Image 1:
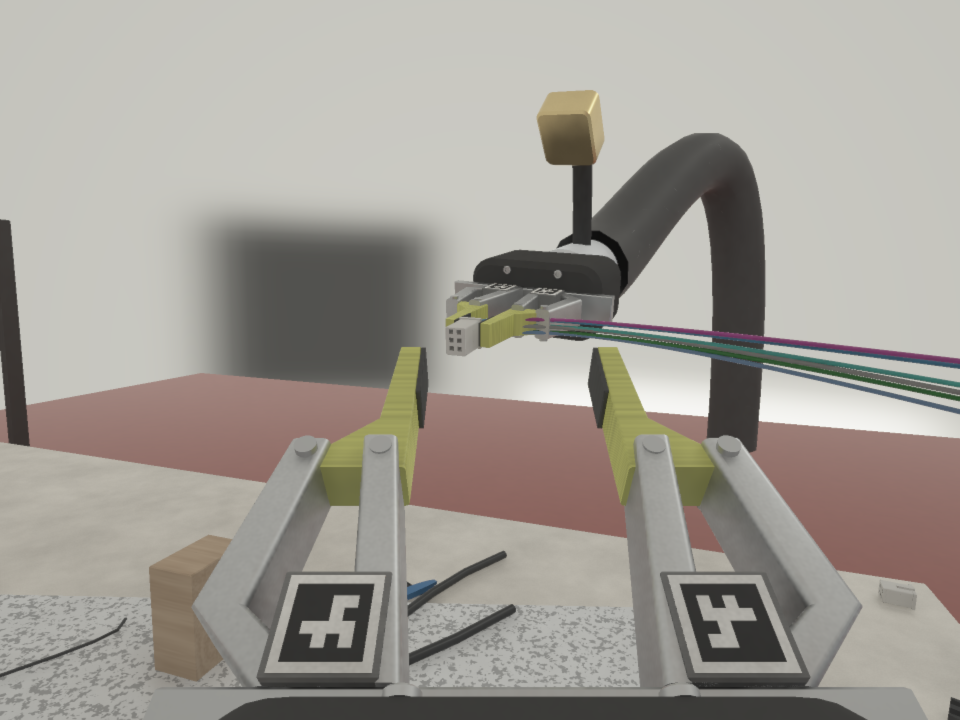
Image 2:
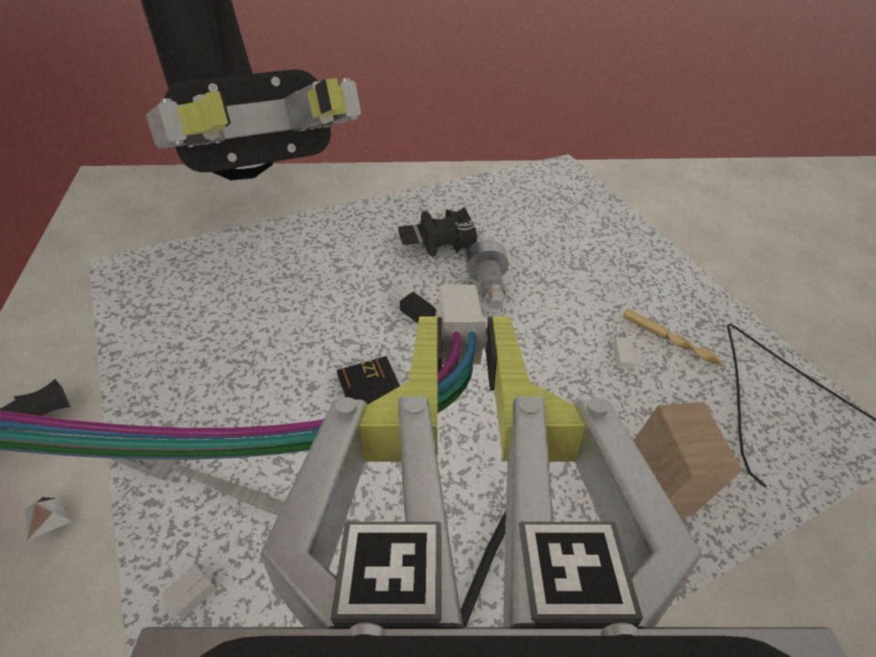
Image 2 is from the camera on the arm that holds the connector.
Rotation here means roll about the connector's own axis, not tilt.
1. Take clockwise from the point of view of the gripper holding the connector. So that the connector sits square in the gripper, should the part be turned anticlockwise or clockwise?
Anticlockwise
